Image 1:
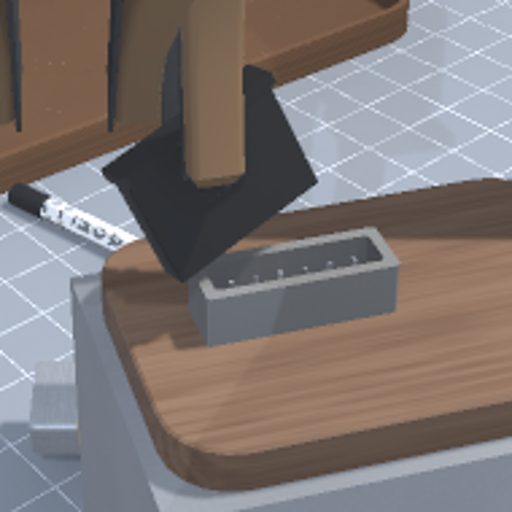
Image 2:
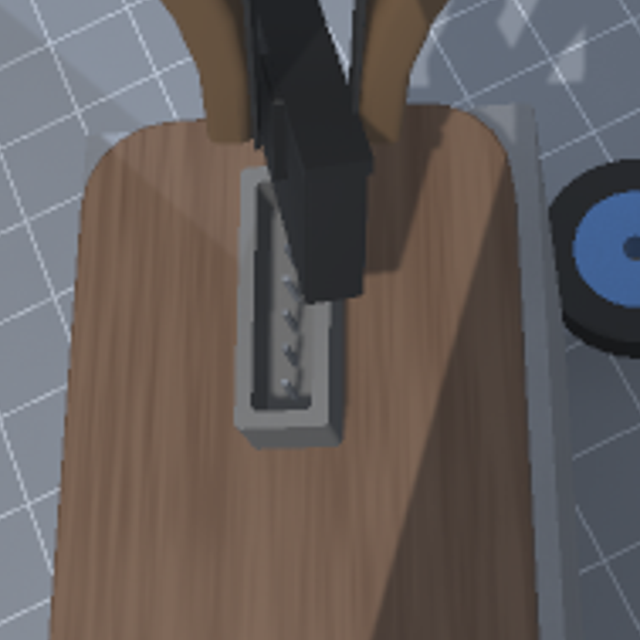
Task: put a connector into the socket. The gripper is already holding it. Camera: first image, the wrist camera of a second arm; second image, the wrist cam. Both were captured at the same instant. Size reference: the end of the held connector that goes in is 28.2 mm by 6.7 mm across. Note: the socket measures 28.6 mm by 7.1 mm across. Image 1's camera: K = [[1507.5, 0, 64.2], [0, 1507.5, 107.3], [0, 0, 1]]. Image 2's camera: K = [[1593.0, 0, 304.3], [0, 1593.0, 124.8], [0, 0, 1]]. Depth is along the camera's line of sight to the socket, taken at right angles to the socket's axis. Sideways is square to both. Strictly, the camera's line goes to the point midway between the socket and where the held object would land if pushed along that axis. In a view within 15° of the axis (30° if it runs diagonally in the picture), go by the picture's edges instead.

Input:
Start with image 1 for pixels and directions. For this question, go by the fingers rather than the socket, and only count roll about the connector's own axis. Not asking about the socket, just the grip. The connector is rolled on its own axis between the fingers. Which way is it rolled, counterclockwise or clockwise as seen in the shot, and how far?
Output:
Counterclockwise, 12°
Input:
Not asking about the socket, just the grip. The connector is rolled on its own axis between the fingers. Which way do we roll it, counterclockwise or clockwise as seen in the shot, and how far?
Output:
Clockwise, 12°
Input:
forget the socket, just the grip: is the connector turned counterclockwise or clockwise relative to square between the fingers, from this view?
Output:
counterclockwise
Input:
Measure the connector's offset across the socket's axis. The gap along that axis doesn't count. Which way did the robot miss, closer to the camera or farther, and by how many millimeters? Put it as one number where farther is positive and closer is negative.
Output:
+1.3 mm
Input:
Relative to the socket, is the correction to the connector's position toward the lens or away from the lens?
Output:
Toward the lens
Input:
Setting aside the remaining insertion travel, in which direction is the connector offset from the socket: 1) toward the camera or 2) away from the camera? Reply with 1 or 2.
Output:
2
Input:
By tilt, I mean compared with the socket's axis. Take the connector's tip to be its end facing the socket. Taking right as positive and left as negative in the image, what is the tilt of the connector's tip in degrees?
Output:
25°
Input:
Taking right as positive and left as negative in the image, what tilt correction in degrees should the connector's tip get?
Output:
-25°
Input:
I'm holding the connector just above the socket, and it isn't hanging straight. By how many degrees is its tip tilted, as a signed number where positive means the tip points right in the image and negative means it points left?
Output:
25°
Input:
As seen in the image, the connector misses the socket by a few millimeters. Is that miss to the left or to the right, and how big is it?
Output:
To the left, 8.3 mm
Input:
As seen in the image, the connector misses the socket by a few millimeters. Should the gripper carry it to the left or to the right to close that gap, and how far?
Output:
To the right, 8.3 mm
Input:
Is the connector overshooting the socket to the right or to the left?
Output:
left
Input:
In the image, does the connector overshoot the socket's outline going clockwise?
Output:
No.
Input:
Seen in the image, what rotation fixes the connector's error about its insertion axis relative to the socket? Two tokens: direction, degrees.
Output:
clockwise 14
